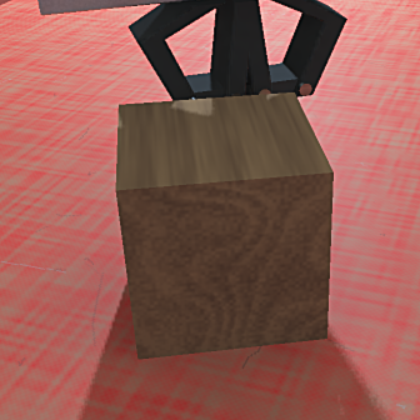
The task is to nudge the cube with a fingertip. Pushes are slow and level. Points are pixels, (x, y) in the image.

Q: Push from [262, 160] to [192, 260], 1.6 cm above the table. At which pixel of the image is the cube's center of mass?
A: [220, 218]

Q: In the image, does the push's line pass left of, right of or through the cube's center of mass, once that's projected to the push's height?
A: Left of it

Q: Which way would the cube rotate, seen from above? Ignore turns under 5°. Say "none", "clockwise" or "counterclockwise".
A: counterclockwise
